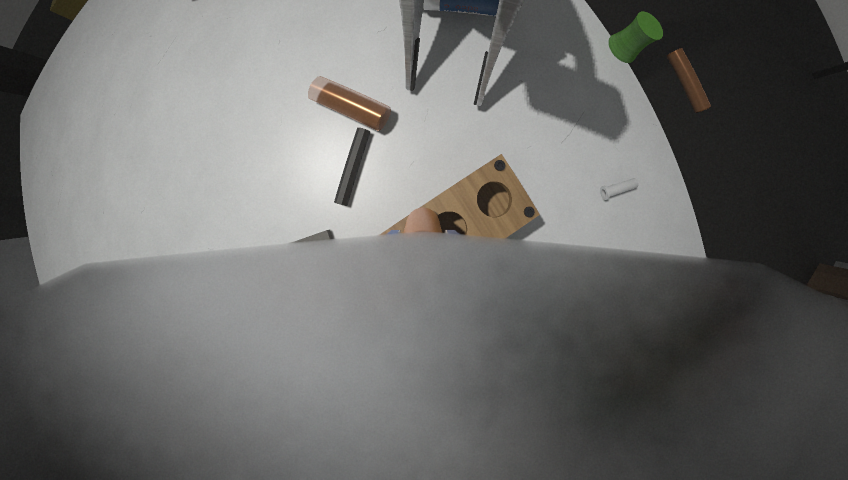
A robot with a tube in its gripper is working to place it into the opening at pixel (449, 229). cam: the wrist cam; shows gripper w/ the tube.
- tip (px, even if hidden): (422, 223)
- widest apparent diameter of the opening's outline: 36 px
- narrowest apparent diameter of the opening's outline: 36 px
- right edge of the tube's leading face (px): (437, 223)
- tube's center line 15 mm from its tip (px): (422, 229)
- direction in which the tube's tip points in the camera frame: [0.00, -0.26, 0.97]
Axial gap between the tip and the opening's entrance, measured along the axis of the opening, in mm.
Can't tell exactly from nearly end-on: roughly 0 to 7 mm. A look from the side would settle it.
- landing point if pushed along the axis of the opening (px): (423, 223)
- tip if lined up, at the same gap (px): (449, 229)
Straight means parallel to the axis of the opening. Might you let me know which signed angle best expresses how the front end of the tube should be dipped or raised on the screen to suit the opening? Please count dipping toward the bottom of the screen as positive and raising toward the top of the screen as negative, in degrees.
+10°
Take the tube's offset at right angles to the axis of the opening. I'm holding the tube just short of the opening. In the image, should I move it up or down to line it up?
down
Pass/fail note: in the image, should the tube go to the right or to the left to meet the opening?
To the right
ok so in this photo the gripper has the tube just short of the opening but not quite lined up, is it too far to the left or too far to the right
too far to the left
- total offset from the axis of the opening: 16 mm
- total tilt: 10 degrees
